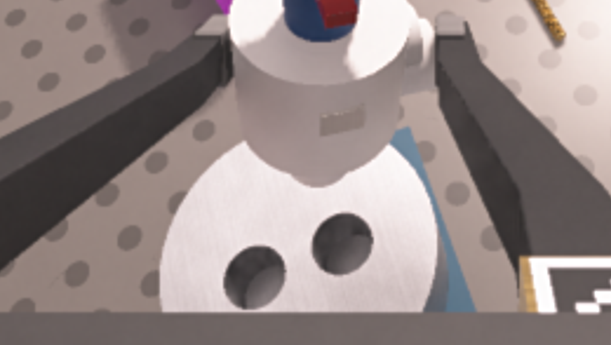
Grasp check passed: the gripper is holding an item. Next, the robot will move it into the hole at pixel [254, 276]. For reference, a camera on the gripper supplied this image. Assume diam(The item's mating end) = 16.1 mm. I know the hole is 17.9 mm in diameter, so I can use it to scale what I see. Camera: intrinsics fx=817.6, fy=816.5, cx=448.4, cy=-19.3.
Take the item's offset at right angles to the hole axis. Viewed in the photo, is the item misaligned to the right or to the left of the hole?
Right

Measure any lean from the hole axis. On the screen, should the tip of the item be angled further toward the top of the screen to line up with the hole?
Yes

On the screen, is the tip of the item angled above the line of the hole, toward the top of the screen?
No

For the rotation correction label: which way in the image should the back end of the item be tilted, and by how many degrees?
Left, 12°

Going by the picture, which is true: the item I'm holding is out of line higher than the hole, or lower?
higher
